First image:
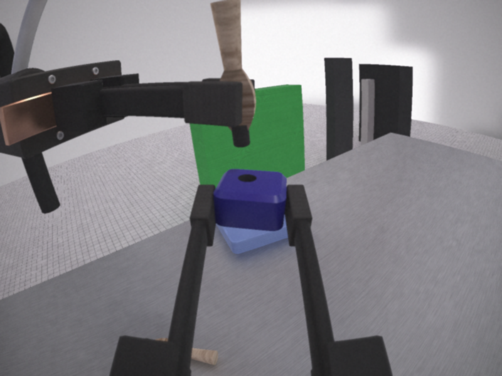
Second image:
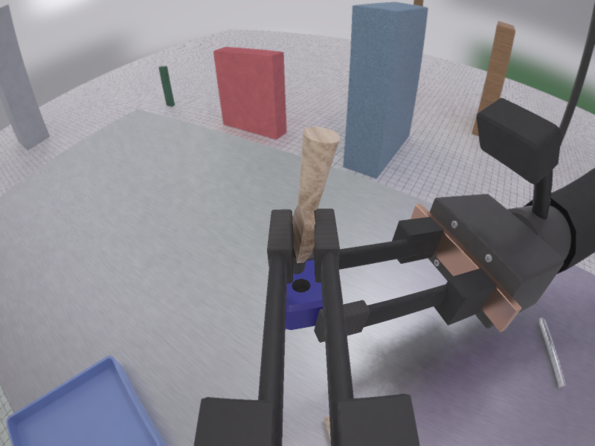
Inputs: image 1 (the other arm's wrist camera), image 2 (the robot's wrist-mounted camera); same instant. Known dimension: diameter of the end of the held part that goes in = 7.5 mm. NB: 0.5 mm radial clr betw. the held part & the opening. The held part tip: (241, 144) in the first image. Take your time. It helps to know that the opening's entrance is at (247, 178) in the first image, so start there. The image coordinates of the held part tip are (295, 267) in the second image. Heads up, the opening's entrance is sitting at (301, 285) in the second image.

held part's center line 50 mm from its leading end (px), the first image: (228, 27)
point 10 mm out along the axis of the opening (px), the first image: (247, 157)
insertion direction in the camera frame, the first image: [-0.02, 0.89, 0.45]
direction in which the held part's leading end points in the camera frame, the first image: [0.09, 0.82, 0.57]
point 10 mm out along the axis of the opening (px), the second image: (300, 270)
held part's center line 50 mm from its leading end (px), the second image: (316, 163)
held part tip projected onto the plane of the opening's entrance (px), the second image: (296, 291)
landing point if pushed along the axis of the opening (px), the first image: (241, 175)
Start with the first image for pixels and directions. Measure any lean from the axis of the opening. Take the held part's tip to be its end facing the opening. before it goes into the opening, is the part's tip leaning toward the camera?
no
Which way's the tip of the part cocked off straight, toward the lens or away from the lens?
Away
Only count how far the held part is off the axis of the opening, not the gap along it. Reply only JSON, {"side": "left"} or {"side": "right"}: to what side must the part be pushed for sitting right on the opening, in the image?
{"side": "right"}
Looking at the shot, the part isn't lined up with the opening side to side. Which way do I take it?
Right
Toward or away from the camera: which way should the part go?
Toward the camera
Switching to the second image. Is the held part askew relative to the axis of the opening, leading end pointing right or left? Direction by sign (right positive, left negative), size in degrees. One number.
-9.1
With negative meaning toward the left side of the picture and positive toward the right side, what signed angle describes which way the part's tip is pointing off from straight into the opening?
-9.1°
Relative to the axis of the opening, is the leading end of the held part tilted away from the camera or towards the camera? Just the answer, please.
away
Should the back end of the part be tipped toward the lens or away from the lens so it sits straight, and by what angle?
Away from the lens, 3.8°
